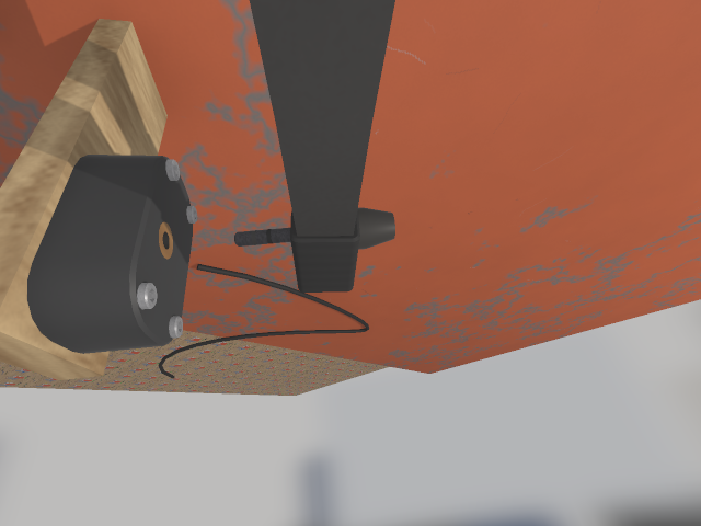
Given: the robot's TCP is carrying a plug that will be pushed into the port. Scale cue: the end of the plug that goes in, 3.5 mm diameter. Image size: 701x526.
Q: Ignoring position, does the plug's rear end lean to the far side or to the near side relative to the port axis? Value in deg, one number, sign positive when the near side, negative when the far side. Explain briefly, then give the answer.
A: If it were straight, the plug would be seen about 81° from end-on
It's seen about 73° from end-on
Its rear end leans 81 - 73 = 8° to the near side, so its leading end points to the far side
Final answer: 8
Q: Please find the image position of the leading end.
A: [235, 239]
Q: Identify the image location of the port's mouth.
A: [166, 240]
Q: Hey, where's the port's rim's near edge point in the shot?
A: [162, 240]
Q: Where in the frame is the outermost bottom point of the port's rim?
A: [166, 249]
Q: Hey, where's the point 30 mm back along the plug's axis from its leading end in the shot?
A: [360, 228]
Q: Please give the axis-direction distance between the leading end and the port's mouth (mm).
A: 15.1 mm
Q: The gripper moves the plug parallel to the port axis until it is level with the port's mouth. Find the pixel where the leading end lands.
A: [166, 241]
